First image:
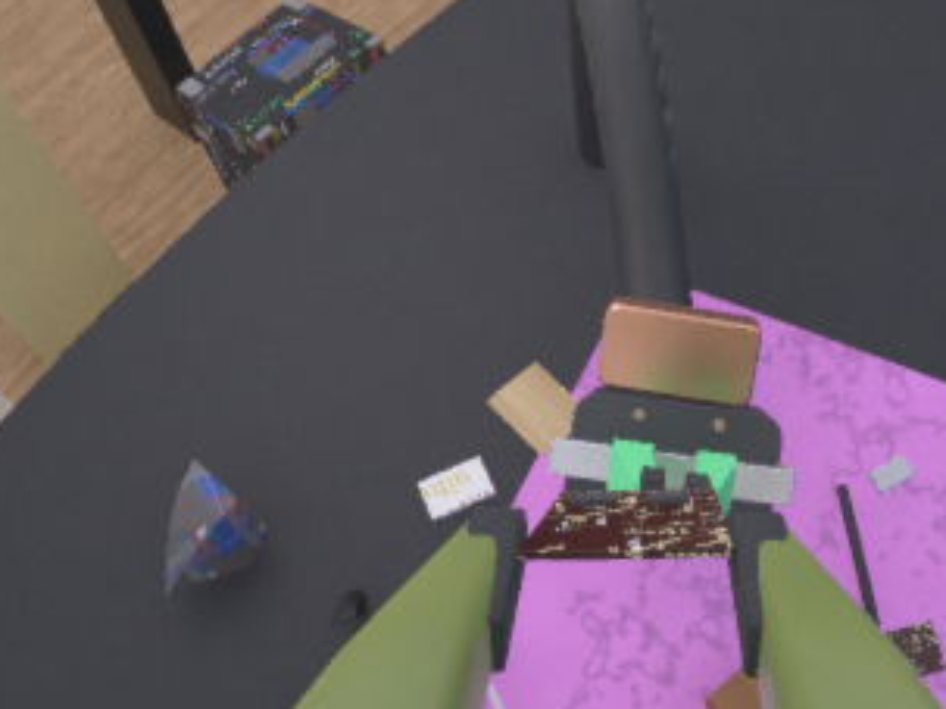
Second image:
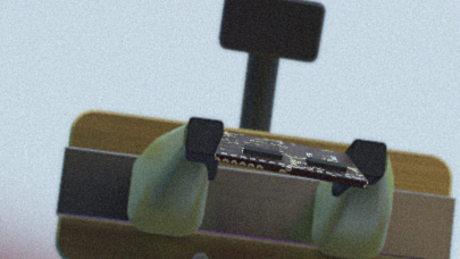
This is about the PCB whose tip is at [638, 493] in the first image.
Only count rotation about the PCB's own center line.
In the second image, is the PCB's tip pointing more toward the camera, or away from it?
toward

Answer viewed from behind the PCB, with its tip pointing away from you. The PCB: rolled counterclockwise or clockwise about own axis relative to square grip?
counterclockwise
